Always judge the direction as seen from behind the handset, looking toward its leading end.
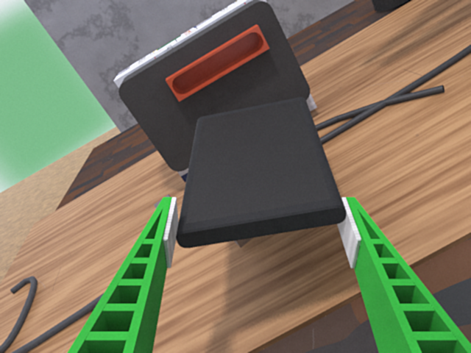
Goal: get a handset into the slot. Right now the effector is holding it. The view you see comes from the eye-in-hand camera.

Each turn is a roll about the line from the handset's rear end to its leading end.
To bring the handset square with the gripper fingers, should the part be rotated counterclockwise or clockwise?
clockwise
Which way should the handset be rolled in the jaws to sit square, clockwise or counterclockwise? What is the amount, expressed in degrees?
clockwise, 12°
